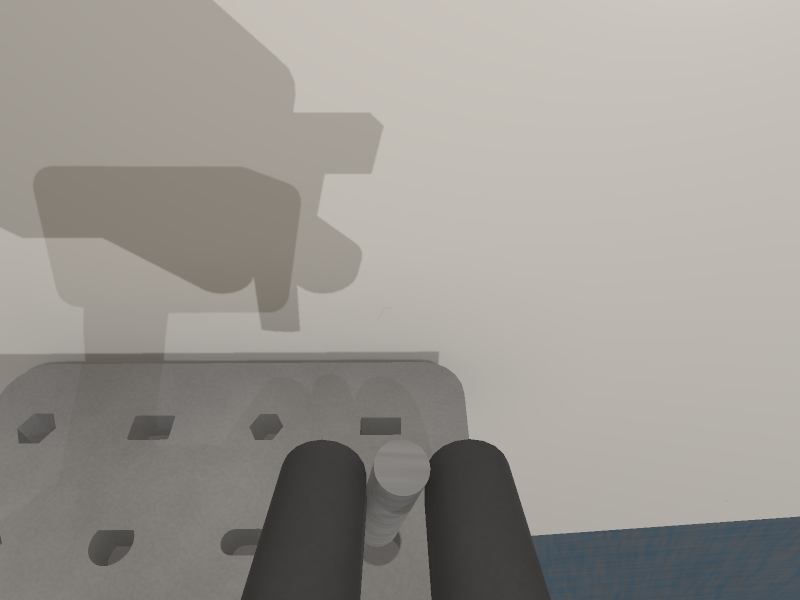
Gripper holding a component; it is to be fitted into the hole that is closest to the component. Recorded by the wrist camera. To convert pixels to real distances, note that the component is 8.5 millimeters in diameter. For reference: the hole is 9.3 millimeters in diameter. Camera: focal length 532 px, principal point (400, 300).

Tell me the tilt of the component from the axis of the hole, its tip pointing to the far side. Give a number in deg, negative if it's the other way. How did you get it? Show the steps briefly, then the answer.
Tip at (377, 523)
30 mm back along its center line: (399, 471)
If it were straight, that would be at (371, 451)
The difference has a component of 22.1 px to the near side
At about 6.1 px/mm, that's 22.1 / 6.1 = 3.6 mm
Its rear end leans asin(3.6 / 30) = 7° that way, so its tip points to the far side
Final answer: +7
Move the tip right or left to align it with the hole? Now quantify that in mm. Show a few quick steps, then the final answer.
Tip at (377, 523), hole at (378, 540)
Gap along the axis ≈ 9.9 mm
Pushed straight in, it lands at (378, 541)
Its miss has a component of 0.1 px right
Scale that way ≈ 4.77 px/mm
Offset = 0.1 / 4.77 = 0.0 mm
Final answer: 0.0 mm
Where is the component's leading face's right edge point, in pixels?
(398, 521)
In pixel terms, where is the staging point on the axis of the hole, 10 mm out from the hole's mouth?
(377, 523)
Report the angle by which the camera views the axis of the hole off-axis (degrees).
19°
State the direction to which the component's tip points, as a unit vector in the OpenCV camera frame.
[-0.15, 0.59, 0.79]
